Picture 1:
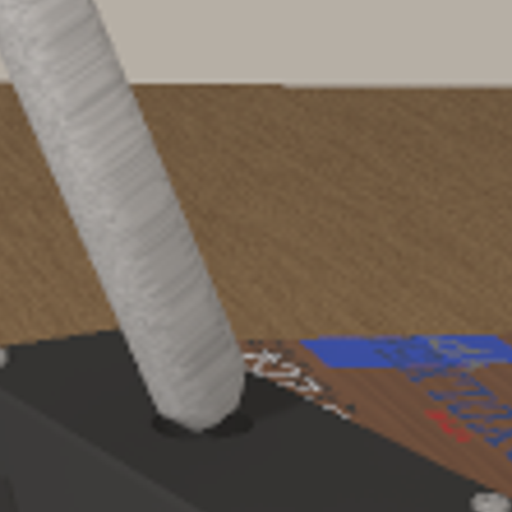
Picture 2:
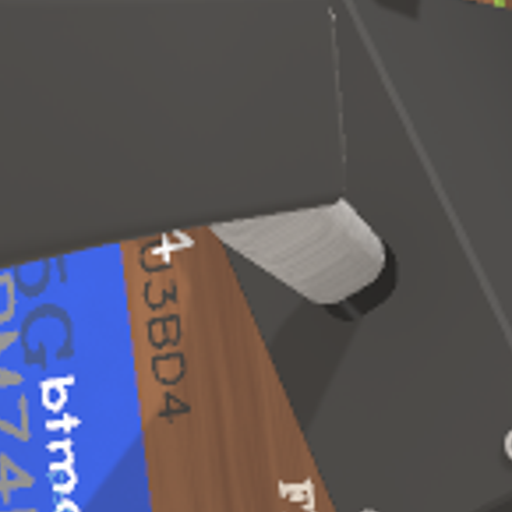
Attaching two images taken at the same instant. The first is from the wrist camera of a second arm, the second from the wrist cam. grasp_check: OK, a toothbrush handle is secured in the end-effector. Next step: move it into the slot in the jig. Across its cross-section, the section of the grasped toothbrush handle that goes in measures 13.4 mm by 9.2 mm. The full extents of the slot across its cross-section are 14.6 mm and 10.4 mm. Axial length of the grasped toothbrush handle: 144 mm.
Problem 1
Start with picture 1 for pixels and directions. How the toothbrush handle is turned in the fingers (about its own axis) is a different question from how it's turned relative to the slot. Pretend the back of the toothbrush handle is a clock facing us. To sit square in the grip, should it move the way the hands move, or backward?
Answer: It should move the way the hands move, 34°.
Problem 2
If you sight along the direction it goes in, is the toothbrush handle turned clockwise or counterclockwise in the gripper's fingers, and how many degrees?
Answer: Counterclockwise, 34 degrees
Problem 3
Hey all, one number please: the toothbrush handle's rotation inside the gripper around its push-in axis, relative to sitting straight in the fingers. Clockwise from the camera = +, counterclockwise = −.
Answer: -34°
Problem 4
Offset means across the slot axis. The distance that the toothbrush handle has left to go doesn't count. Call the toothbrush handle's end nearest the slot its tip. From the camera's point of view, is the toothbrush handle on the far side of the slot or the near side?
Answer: The near side
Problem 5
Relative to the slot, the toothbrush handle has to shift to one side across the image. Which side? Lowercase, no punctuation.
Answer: left
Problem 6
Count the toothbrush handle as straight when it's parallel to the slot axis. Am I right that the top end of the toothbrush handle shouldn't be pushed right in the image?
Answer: No
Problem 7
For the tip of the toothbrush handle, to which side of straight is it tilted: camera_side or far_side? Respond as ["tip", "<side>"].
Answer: ["tip", "far_side"]
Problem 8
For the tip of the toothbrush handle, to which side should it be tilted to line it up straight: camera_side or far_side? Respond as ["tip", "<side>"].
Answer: ["tip", "camera_side"]
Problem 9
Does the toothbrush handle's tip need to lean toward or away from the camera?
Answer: It needs to lean toward the camera.
